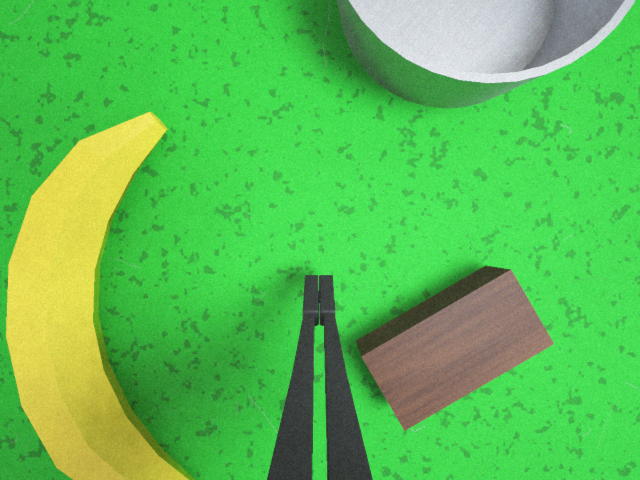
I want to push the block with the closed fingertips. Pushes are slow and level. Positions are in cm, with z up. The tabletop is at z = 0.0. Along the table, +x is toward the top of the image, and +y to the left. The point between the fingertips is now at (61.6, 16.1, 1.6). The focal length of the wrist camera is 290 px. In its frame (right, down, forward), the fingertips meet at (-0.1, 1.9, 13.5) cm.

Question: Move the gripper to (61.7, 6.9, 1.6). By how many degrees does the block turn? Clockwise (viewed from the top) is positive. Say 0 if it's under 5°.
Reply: 15

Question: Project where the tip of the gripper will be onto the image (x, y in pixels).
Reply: (515, 278)
